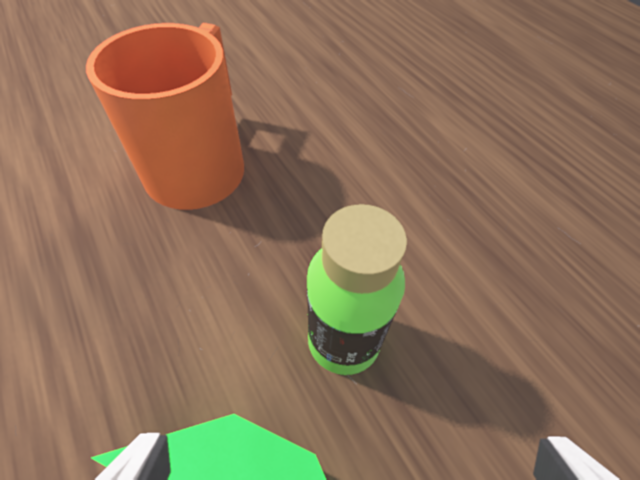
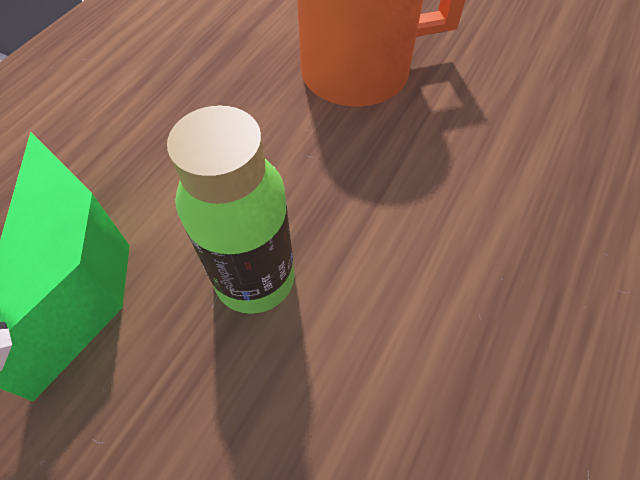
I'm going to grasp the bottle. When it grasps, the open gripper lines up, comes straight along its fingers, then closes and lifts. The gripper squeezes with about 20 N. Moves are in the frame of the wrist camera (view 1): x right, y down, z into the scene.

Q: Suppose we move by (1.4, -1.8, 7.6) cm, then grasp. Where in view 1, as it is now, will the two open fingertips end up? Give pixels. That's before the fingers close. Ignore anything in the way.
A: (271, 311) and (470, 314)

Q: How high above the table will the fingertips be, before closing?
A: 4.6 cm

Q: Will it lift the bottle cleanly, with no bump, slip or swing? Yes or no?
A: Yes

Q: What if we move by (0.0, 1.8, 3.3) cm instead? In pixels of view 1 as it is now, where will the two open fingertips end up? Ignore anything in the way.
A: (210, 454) and (478, 456)

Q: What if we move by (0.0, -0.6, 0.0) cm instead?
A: (170, 426) and (535, 430)
